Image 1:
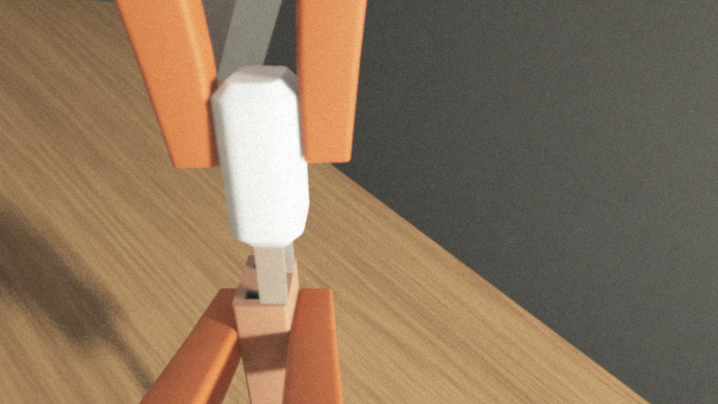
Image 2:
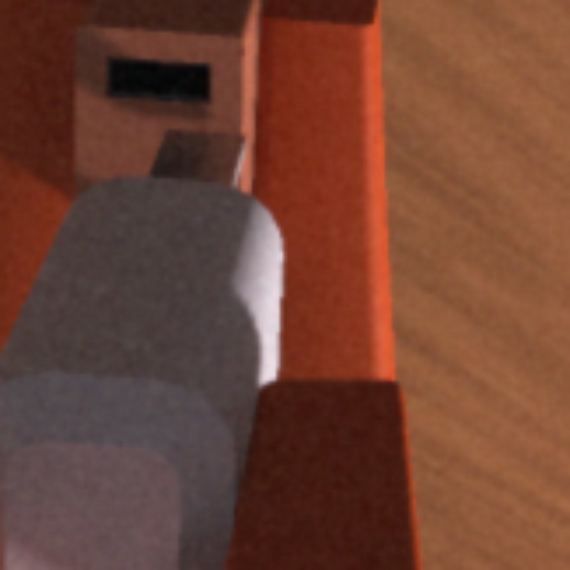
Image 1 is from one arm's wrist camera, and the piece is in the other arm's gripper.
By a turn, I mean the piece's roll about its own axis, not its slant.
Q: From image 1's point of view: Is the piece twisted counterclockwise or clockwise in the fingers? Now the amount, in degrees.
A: Clockwise, 5 degrees
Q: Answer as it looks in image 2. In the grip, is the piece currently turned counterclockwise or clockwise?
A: Clockwise
